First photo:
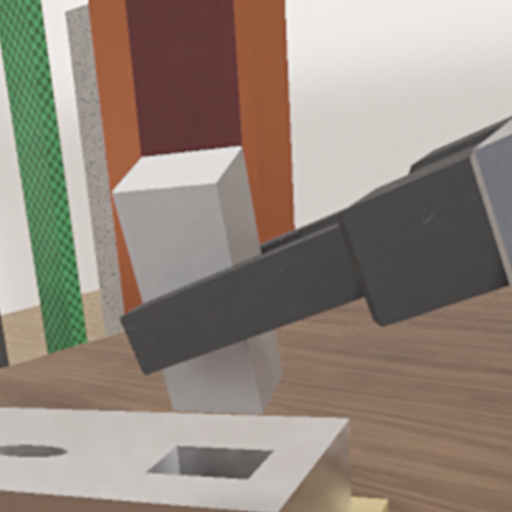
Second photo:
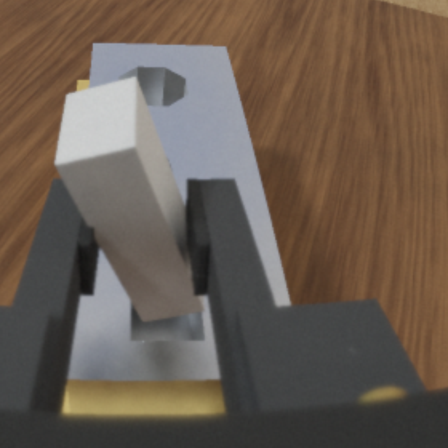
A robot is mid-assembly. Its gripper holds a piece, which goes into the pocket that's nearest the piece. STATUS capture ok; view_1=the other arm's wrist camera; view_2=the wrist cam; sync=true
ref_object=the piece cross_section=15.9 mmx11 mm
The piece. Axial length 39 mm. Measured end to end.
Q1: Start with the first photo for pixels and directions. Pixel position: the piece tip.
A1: (228,392)
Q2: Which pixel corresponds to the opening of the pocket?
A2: (210,461)
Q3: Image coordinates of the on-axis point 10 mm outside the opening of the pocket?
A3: (205,407)
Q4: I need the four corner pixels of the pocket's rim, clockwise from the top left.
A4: (144,473), (176,445), (274,450), (248,480)
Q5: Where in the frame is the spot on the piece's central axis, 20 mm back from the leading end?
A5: (204,288)
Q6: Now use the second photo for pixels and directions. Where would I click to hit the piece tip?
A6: (172,280)
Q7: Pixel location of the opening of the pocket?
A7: (165,301)
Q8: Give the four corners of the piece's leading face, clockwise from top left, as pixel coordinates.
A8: (143,253), (198,241), (204,311), (143,322)
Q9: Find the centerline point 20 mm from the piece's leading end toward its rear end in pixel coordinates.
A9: (138,209)
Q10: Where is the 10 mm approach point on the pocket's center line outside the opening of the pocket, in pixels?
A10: (169,271)
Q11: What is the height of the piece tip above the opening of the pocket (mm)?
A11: 12.7
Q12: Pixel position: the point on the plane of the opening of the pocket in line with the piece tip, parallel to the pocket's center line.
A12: (167,318)
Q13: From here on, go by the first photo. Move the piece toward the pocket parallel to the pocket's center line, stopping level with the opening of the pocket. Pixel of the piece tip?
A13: (233,462)
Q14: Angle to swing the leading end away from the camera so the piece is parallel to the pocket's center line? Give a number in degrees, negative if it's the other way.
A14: -18
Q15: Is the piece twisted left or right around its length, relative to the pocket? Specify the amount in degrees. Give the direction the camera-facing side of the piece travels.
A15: 1 degree left
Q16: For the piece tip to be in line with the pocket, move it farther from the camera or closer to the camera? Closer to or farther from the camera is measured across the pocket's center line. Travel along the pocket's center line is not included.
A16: farther
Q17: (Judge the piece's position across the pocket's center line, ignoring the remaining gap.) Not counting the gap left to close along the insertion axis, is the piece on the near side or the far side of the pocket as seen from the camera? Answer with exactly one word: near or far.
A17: near
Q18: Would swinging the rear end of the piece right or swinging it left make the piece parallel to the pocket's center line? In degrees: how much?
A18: 7 degrees right
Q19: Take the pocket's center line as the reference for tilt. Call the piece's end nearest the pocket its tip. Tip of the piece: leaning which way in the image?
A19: Right
